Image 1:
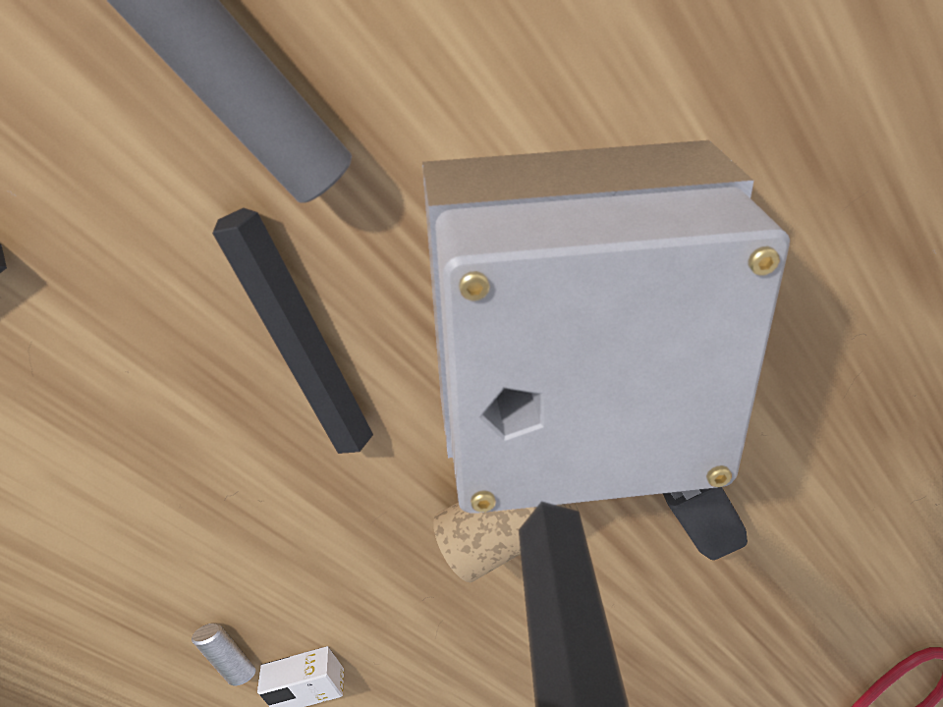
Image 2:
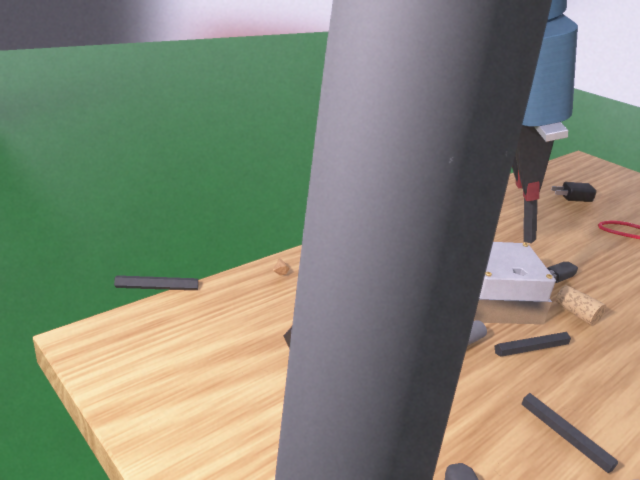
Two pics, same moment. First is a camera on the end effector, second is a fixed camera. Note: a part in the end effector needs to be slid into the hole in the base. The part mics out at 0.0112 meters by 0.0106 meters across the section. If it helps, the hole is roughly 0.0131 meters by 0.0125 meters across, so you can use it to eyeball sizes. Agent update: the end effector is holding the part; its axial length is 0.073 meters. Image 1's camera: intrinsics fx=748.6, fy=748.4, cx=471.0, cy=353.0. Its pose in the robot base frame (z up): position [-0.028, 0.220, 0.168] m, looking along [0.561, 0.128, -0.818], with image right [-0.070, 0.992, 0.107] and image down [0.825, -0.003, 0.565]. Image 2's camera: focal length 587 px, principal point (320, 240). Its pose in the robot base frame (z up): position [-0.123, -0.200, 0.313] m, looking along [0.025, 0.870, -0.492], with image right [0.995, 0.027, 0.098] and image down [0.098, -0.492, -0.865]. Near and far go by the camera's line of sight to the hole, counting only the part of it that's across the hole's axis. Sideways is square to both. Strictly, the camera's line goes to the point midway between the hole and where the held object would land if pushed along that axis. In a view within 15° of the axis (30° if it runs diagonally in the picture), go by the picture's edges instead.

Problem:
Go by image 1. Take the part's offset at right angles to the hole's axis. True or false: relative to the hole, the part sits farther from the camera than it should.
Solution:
True

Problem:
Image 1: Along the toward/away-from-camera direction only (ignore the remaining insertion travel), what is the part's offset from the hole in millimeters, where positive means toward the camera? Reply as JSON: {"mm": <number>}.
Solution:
{"mm": -1}

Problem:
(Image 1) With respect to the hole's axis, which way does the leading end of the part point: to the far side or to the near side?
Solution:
far side

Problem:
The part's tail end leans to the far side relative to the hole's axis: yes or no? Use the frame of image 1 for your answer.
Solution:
no

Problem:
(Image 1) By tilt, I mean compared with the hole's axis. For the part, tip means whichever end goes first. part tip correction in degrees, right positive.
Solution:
-2
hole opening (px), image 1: (515, 413)
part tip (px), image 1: (551, 528)
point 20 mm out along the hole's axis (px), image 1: (531, 480)
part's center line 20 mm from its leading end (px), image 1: (563, 597)
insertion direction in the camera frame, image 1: [-0.11, -0.57, 0.82]
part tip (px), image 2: (529, 239)
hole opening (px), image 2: (519, 271)
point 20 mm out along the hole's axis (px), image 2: (525, 252)
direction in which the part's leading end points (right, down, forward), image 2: [0.19, 0.79, 0.59]
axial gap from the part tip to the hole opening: 32 mm
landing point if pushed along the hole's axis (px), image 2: (519, 270)
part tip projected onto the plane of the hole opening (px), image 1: (522, 414)

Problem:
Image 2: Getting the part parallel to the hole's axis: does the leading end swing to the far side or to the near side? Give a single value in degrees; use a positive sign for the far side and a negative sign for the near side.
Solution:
-14
